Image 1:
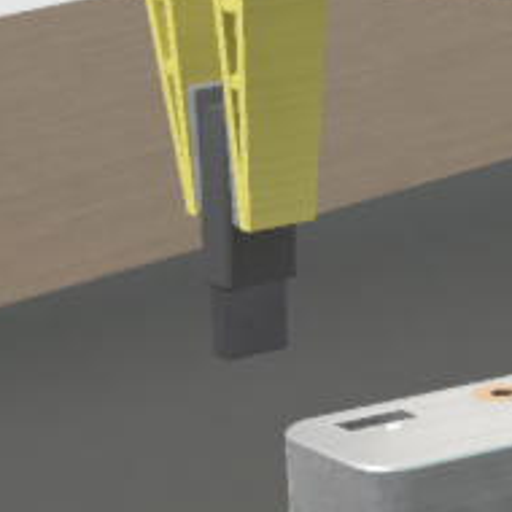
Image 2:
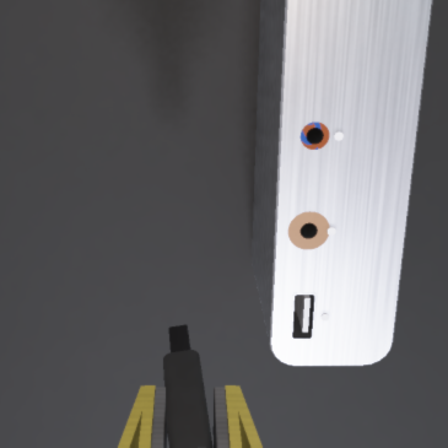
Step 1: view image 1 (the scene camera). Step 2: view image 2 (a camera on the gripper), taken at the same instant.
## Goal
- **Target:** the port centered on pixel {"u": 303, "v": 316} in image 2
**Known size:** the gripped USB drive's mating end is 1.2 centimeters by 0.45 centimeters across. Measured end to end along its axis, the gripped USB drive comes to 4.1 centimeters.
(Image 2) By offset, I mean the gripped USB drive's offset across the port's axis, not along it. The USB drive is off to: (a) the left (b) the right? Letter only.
a

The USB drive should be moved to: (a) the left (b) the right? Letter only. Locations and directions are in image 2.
b

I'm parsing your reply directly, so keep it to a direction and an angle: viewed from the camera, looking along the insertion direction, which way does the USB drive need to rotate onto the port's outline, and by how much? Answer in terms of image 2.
clockwise 7.1°

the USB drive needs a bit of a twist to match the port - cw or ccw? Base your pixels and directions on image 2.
cw

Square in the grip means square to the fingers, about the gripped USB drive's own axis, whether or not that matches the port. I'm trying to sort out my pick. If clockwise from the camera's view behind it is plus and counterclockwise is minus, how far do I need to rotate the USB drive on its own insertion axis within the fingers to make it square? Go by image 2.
7.2°

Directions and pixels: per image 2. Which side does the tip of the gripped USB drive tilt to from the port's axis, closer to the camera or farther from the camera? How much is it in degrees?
0.9 degrees farther

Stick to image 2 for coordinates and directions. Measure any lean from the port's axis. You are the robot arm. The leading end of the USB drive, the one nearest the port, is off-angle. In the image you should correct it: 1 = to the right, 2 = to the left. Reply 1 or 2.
1

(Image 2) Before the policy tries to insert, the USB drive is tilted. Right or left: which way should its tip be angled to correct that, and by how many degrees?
Right, 3.7 degrees

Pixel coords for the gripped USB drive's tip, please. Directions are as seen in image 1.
(250, 351)

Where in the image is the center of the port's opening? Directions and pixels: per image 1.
(376, 420)

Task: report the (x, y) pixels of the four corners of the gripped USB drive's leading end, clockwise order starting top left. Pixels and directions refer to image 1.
(211, 354), (271, 341), (288, 347), (228, 361)

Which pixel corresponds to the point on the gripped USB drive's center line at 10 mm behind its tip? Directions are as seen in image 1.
(249, 291)

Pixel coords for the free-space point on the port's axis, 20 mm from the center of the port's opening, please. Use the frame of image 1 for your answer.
(368, 294)

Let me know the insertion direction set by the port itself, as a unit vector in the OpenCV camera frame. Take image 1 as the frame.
[0.08, 0.98, 0.15]

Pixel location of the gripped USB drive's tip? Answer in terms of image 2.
(181, 346)

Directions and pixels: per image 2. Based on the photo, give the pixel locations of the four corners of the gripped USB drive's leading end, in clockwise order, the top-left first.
(168, 326), (187, 323), (193, 366), (175, 369)

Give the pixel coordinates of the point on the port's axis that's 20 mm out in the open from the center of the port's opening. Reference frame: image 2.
(319, 368)

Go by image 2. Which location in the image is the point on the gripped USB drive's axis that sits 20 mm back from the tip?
(186, 401)

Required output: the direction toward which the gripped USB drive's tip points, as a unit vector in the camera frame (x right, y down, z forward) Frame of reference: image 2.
[-0.07, -0.29, 0.95]

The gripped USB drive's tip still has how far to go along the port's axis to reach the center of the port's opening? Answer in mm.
5.6 mm

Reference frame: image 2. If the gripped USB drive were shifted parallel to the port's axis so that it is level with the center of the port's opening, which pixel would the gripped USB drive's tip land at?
(181, 333)

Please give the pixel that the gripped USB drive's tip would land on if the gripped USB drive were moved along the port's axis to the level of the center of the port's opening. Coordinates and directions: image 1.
(252, 384)
